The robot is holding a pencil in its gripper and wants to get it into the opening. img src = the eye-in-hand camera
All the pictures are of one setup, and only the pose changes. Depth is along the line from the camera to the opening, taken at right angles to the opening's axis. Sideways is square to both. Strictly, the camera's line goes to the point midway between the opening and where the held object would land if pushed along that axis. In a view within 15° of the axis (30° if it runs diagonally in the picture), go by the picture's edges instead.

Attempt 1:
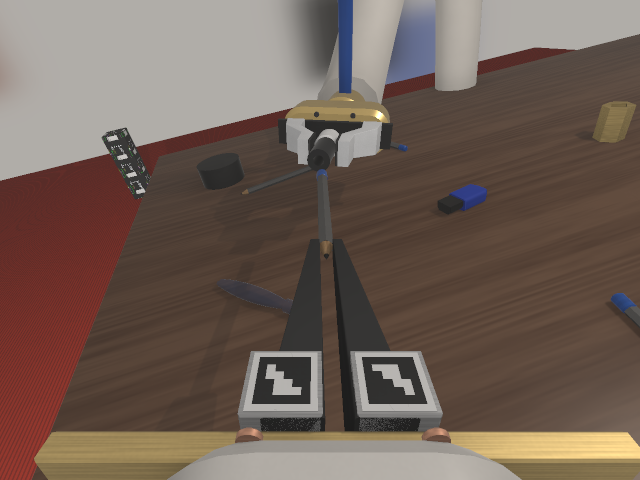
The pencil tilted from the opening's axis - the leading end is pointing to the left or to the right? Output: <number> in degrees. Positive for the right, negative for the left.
-9
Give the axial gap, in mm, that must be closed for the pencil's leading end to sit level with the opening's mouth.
9.7 mm

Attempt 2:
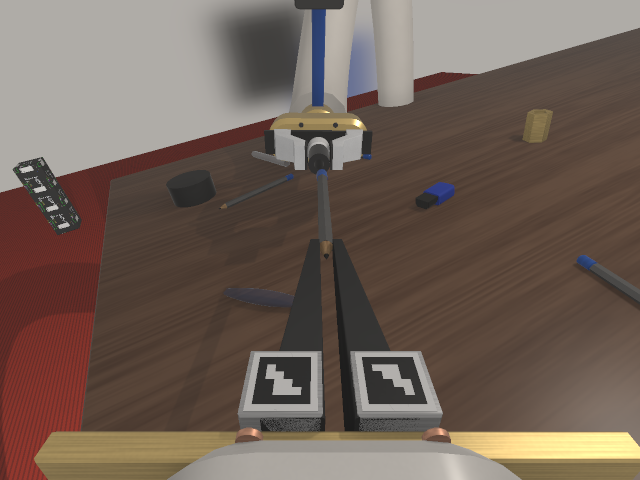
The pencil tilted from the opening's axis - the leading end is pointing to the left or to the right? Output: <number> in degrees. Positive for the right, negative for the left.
0
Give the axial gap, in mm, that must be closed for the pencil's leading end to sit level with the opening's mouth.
Can't tell exactly at this size: roughly 2 to 31 mm. A closer look would settle it.

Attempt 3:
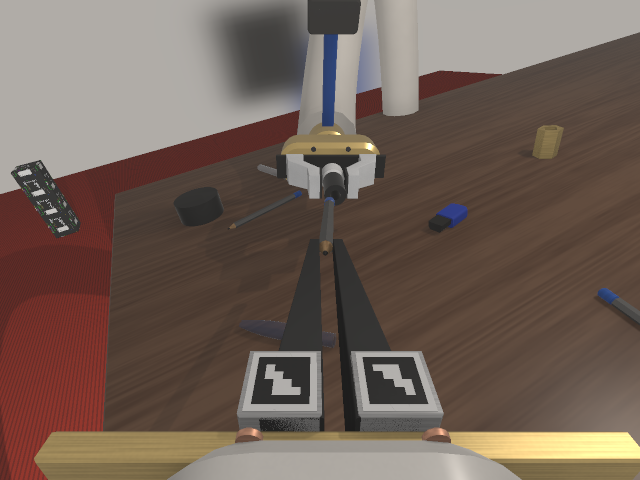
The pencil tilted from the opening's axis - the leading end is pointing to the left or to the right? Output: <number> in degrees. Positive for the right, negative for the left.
2
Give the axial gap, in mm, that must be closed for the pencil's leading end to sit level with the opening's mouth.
12.5 mm

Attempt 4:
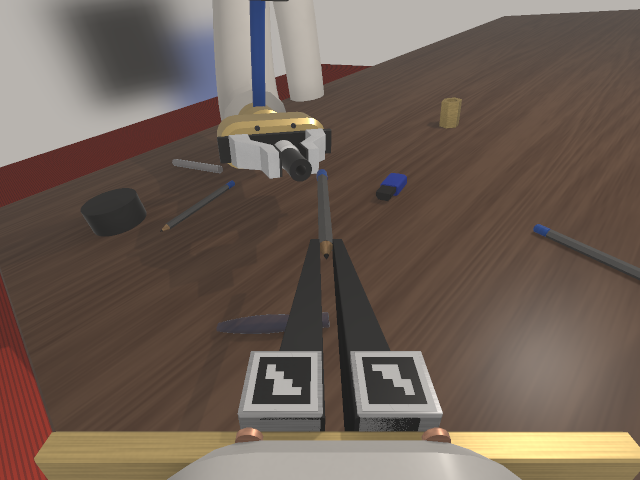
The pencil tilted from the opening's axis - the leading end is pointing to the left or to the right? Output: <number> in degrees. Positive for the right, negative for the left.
19
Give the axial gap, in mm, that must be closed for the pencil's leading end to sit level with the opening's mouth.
10.0 mm

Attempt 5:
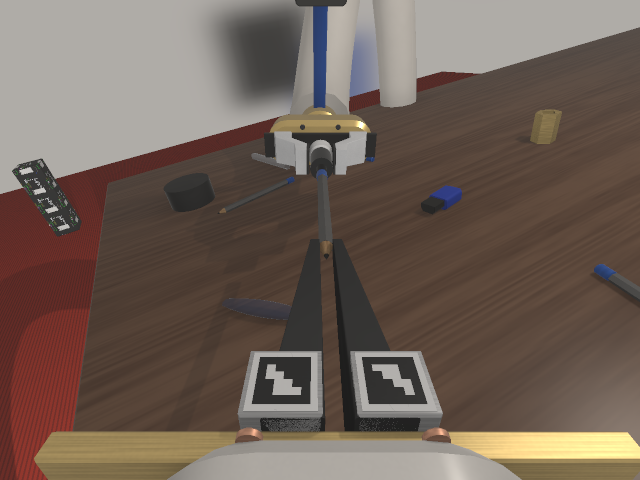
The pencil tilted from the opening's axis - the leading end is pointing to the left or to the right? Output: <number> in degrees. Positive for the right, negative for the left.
0
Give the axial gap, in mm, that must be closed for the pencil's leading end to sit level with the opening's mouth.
Can't tell exactly at this size: roughly 0 to 16 mm. A closer look would settle it.

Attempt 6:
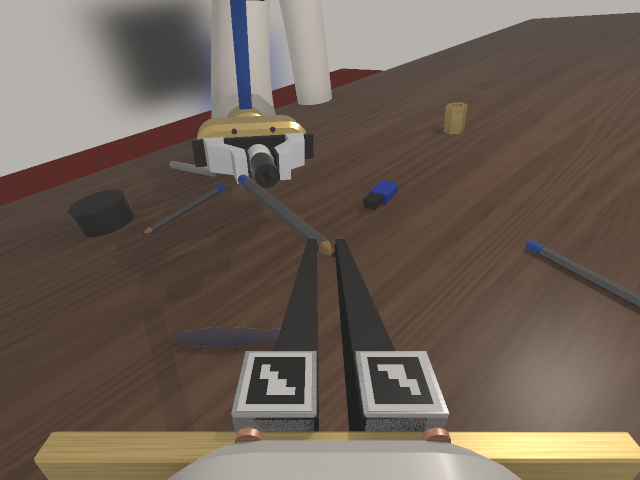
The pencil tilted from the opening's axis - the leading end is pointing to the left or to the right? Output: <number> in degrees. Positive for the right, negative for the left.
-16
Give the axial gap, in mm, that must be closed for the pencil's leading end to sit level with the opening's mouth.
1.7 mm

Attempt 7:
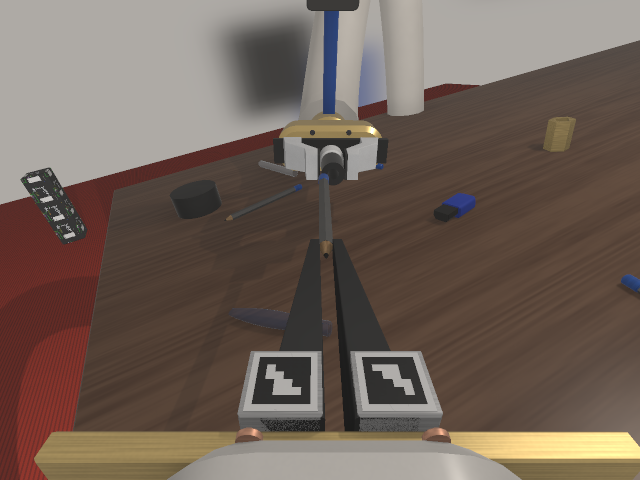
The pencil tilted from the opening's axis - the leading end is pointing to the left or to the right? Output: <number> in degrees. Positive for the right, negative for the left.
0
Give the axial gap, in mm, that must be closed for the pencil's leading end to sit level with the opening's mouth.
Can't tell exactly at this size: roughly 0 to 6 mm. A closer look would settle it.

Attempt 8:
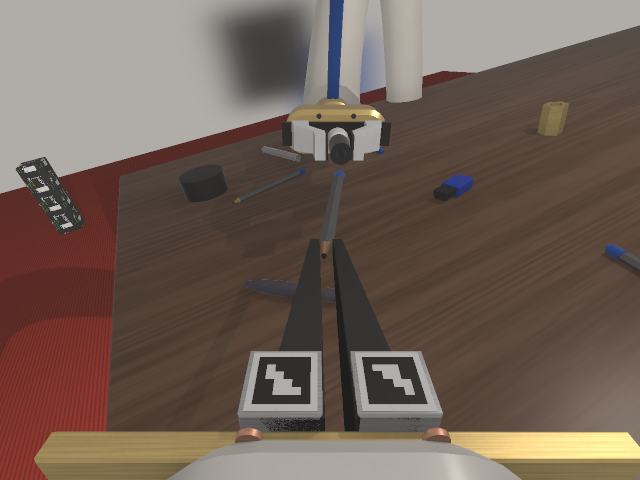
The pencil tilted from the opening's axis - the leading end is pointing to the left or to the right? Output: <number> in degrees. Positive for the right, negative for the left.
7
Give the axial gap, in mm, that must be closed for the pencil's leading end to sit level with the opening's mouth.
Can't tell exactly at this size: roughly 3 to 32 mm. A closer look would settle it.
